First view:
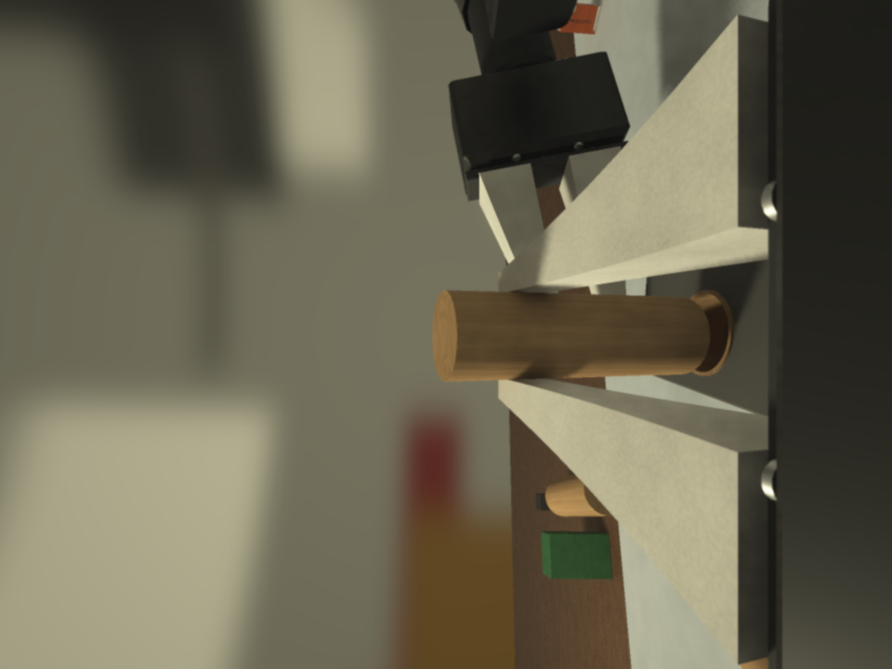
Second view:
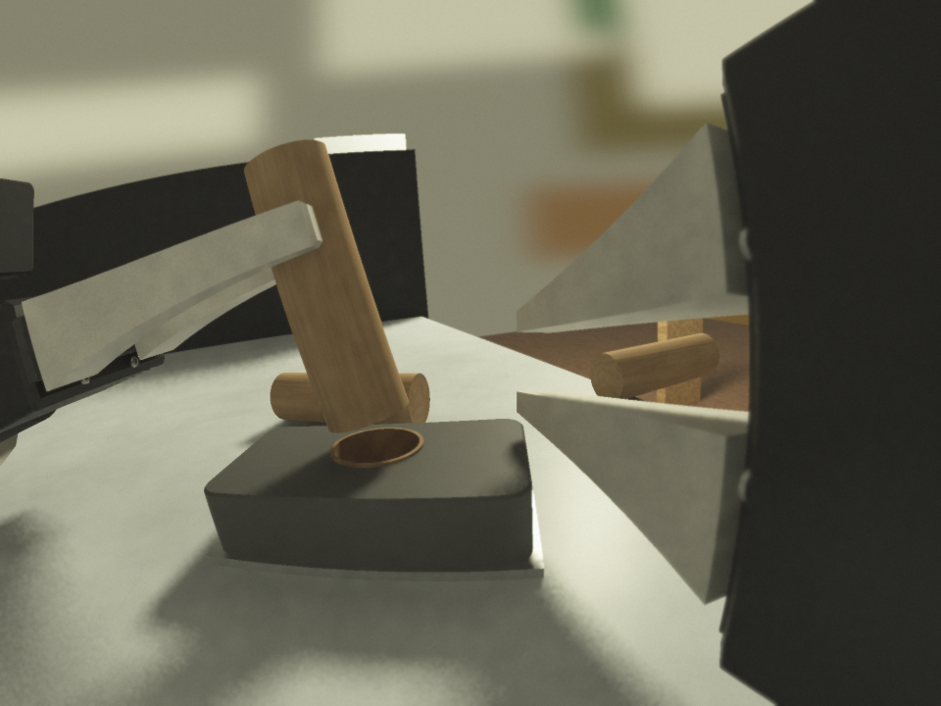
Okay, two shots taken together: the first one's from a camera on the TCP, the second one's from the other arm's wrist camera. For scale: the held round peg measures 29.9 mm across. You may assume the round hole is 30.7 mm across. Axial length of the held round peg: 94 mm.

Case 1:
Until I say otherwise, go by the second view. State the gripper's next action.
Swing the held round peg's back end 12° to the right and 5° toward the viewer, pivoting on its tip. Move the held round peg 1.2 mm to the right and 1.7 mm toward the viewer. Then push it straight in.
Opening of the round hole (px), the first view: [702, 332]
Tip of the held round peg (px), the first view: [677, 335]
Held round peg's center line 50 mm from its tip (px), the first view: [562, 335]
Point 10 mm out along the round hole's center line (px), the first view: [677, 331]
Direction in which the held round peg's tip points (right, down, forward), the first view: [0.96, 0.00, 0.28]
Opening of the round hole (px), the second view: [376, 444]
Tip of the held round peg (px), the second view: [368, 414]
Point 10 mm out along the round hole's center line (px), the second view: [372, 417]
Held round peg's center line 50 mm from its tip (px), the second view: [320, 277]
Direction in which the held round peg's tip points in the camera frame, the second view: [0.30, 0.94, 0.18]
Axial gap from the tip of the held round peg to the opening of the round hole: 10.6 mm
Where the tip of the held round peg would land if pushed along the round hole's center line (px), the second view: [372, 443]
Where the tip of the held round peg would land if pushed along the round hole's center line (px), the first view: [704, 336]
